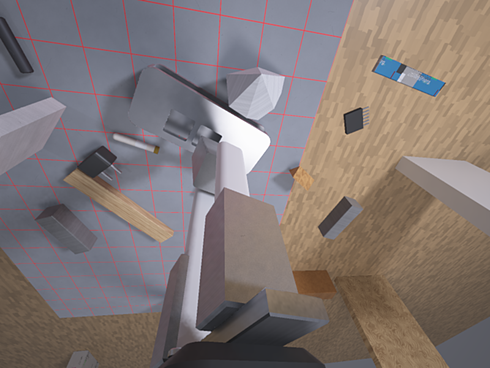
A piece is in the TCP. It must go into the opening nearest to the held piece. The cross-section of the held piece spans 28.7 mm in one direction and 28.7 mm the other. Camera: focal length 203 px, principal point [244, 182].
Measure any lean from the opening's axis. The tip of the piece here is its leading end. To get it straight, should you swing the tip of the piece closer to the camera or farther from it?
closer
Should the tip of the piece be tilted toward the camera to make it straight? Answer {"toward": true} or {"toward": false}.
{"toward": true}
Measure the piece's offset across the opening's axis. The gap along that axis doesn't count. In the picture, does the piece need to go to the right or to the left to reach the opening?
It needs to go to the left.
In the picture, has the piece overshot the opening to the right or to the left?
It has overshot to the right.
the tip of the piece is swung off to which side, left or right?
left
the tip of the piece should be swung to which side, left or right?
right
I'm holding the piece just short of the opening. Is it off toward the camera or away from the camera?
It's off away from the camera.
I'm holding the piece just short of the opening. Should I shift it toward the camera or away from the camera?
I should shift it toward the camera.
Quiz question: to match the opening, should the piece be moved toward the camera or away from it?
Toward it
